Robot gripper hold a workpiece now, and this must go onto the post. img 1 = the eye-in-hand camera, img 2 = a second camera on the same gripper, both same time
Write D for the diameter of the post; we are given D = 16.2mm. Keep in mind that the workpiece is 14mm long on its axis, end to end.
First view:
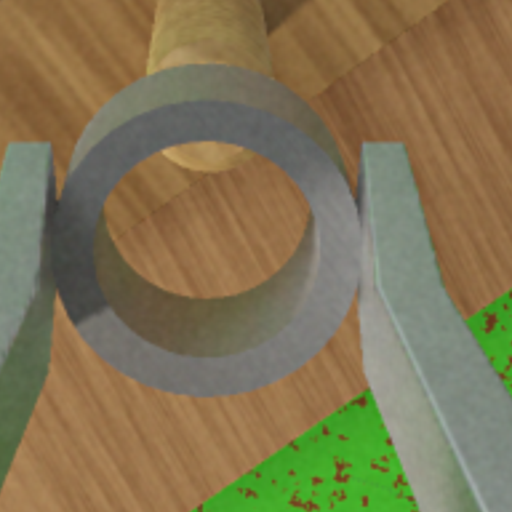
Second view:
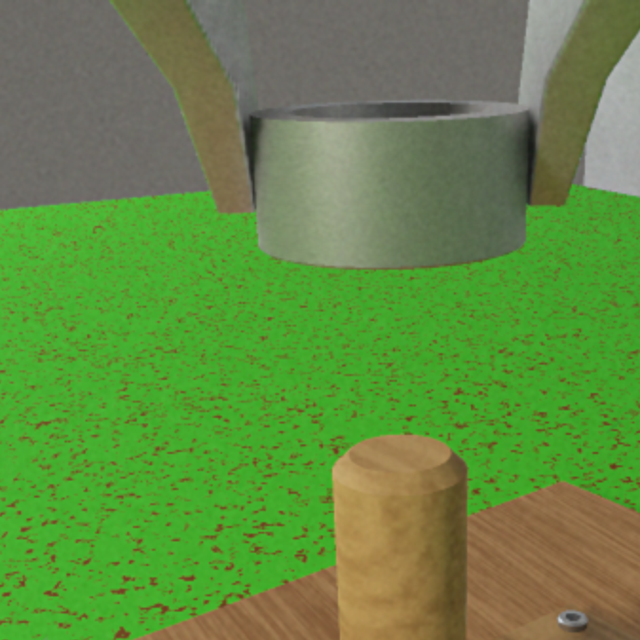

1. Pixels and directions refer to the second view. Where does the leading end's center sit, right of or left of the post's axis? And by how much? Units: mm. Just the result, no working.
Left, 0.4 mm
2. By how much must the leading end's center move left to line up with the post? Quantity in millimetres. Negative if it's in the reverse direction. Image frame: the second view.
-0.4
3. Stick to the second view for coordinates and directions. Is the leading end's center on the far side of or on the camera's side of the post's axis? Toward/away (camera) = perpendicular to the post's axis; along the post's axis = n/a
Camera's side
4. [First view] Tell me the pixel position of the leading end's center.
(206, 200)
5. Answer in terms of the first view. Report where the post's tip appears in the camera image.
(210, 111)
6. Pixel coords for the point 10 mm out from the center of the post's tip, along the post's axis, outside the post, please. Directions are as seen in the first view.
(210, 136)
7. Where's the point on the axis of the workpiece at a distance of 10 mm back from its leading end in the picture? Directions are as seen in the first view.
(206, 236)
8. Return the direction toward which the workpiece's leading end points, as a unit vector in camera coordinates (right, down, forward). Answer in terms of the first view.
[0.00, -0.16, 0.99]
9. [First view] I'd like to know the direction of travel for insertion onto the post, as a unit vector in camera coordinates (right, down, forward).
[0.00, -0.16, 0.99]
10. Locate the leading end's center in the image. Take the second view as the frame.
(392, 242)
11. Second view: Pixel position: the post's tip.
(399, 452)
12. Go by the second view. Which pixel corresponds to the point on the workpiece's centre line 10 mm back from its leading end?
(390, 146)
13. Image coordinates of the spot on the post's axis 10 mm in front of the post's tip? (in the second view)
(398, 372)
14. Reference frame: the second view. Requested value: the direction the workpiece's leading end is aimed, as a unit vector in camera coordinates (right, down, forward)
[0.02, 0.92, 0.38]
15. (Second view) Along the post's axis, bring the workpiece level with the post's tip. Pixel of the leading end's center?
(396, 458)
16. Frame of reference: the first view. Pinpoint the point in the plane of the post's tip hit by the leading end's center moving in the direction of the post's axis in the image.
(206, 126)
